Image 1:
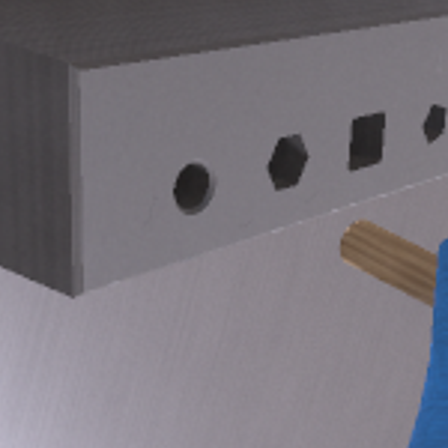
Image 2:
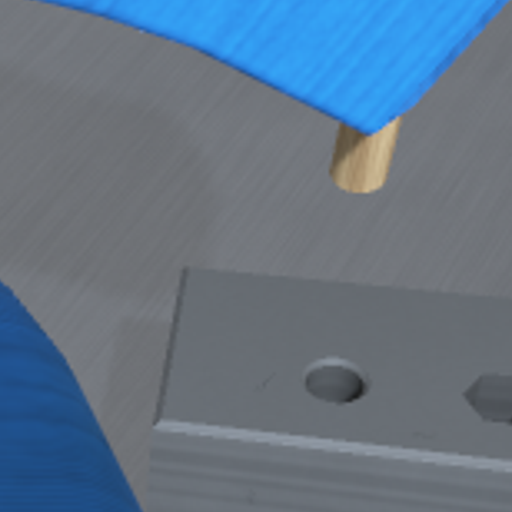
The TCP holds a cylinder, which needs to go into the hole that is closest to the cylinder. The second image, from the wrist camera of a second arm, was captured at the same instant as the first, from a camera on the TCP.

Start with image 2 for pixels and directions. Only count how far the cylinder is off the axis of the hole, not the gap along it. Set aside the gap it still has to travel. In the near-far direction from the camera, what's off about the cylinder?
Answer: It's too far from the camera.
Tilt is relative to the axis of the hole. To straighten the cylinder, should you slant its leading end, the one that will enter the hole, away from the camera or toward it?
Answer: toward
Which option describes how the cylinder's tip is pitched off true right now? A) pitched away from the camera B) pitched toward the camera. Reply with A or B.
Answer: A
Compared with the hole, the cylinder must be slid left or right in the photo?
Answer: Right
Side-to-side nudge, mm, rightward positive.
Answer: 1 mm
